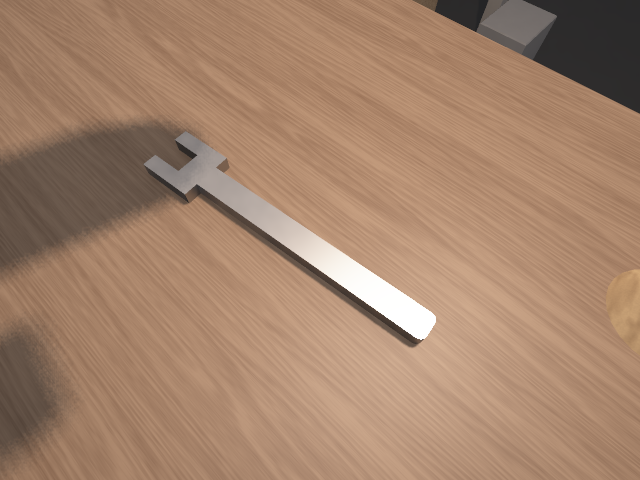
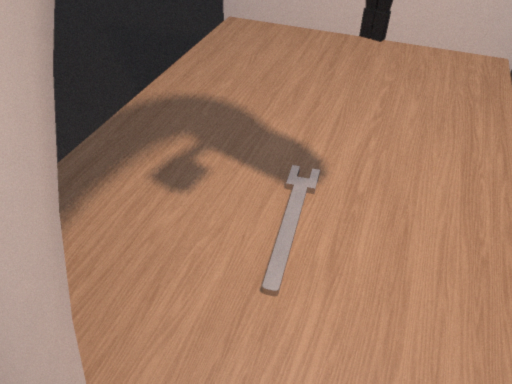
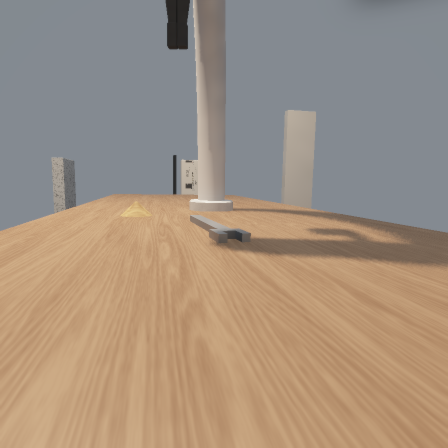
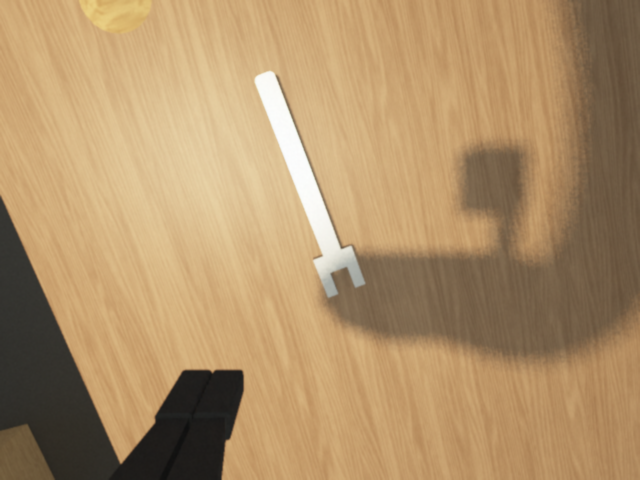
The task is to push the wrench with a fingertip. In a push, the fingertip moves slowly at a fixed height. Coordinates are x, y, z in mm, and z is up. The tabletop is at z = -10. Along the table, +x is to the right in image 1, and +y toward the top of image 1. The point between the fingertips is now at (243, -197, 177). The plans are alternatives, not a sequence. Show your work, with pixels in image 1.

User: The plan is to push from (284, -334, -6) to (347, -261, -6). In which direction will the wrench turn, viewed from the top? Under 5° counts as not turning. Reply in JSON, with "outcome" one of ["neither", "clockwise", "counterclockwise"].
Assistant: Center of mass: (270, 223)
Path: (367, 391) to (478, 242)
Looking along the push, its line passes 90 mm right of the center of mass.
Pushing on the right turns it counterclockwise.
Answer: {"outcome": "counterclockwise"}

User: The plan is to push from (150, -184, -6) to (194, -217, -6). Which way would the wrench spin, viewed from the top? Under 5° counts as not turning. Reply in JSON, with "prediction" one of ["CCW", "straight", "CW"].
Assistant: Center of mass: (270, 223)
Path: (133, 129) to (197, 172)
The line of the push goes through the center of mass.
That leaves almost no lever to turn it.
Answer: {"prediction": "straight"}
